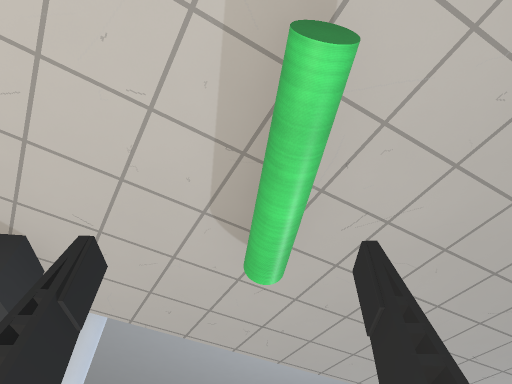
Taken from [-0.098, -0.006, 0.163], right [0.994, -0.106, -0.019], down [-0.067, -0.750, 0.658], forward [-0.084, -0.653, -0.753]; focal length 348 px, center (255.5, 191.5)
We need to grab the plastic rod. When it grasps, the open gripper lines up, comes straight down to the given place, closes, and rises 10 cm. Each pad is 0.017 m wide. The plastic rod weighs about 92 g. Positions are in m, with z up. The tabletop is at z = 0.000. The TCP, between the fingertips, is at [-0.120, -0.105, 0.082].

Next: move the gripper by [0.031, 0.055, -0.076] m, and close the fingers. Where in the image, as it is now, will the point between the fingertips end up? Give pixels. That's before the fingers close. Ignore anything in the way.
[294, 22]

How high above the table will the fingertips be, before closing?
0.007 m

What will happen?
It's held firmly, and lifts cleanly.

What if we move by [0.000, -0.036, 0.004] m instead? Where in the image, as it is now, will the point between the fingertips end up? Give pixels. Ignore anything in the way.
[241, 315]

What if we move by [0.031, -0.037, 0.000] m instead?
[313, 305]

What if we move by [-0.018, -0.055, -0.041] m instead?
[217, 260]

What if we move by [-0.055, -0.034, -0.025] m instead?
[134, 263]
